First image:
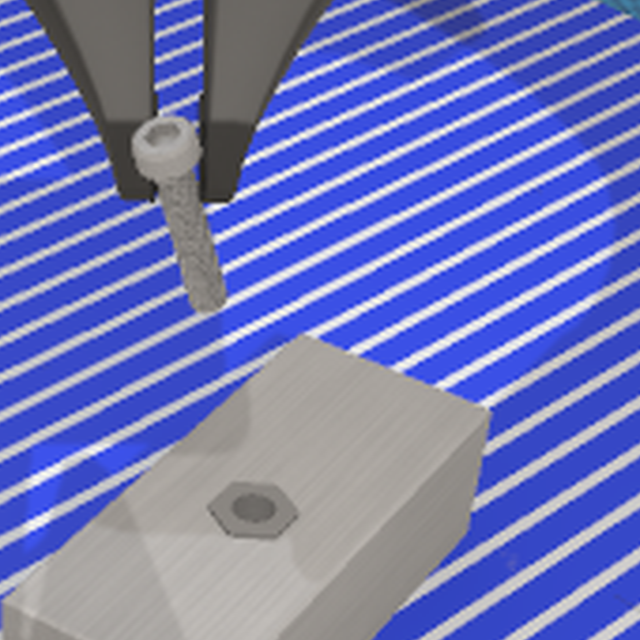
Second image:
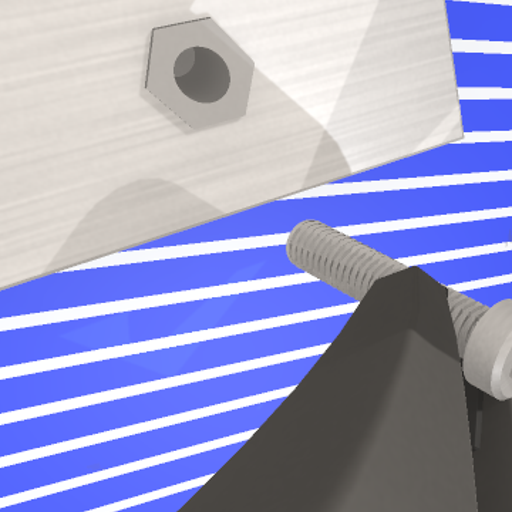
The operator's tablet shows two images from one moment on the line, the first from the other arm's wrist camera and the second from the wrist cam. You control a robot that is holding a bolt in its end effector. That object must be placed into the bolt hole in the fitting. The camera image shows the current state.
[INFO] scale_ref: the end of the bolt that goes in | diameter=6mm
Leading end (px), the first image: (209, 300)
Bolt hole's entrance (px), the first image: (253, 508)
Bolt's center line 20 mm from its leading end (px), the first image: (181, 201)
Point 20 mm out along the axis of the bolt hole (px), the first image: (264, 407)
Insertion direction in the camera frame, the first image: [-0.03, 0.70, 0.71]
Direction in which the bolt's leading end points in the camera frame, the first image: [0.24, 0.55, 0.80]
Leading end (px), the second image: (306, 243)
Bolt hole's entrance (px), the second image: (202, 75)
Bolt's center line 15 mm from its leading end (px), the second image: (398, 292)
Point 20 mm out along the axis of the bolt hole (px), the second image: (246, 106)
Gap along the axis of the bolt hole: 33.7 mm
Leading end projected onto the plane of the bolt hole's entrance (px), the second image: (224, 163)
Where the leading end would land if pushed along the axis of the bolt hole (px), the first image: (196, 475)
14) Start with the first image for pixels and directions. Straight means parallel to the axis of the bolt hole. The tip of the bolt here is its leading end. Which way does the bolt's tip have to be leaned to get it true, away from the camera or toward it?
Toward
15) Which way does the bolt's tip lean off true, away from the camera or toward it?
Away
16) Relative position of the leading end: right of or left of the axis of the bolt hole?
Left
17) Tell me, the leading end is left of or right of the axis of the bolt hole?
Left
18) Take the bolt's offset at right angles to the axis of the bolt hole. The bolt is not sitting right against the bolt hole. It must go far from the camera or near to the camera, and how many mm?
Near to the camera, by 7.3 mm.
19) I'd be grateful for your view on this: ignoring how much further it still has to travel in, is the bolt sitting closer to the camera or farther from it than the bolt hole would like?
farther
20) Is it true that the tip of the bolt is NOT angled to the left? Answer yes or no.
yes
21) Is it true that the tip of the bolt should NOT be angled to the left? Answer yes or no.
no
